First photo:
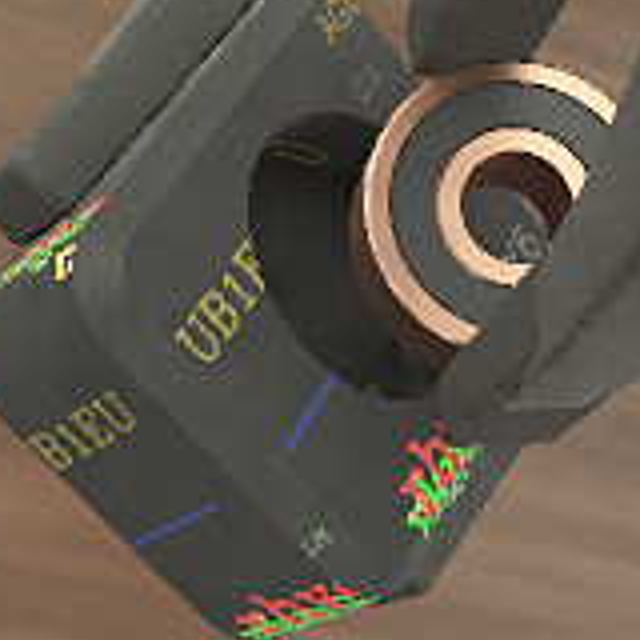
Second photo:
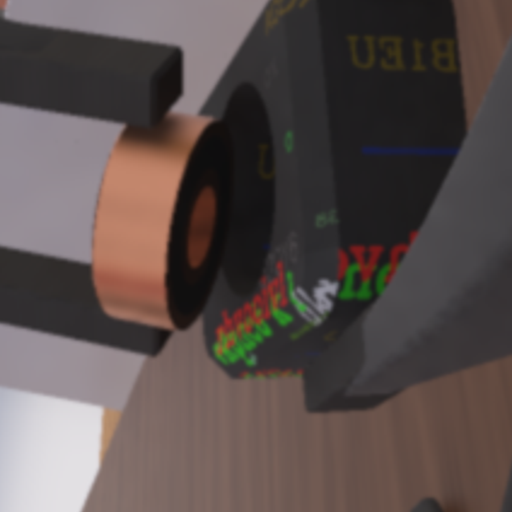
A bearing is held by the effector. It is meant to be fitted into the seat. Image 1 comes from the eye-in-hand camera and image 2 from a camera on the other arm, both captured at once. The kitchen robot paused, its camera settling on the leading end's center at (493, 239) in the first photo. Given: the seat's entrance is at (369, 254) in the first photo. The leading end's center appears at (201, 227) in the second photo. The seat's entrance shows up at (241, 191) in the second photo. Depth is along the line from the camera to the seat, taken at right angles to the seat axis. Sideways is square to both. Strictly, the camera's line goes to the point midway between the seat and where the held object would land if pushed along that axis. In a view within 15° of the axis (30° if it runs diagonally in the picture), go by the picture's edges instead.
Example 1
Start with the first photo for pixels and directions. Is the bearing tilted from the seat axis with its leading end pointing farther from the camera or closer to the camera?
farther

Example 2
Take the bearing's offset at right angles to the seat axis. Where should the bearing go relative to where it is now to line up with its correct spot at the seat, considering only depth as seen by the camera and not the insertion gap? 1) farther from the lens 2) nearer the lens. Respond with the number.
2

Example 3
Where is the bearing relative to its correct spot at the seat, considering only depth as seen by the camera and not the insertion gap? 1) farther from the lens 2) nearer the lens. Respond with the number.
1

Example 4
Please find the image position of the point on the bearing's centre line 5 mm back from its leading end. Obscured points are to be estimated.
(509, 218)

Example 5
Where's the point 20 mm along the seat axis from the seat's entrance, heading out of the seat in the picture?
(572, 136)

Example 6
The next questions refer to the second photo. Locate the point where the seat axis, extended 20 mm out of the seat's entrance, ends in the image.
(50, 191)

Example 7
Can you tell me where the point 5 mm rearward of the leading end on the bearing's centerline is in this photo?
(154, 218)

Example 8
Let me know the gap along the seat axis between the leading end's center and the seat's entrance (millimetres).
5.9 mm

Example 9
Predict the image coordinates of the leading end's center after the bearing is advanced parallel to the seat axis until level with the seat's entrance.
(258, 227)

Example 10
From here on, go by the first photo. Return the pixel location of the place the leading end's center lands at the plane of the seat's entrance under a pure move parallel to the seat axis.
(438, 270)

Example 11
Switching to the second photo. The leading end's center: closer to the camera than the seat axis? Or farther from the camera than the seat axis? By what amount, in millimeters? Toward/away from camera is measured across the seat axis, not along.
closer, 5.7 mm

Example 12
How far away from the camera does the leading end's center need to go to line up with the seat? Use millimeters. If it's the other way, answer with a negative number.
5.7
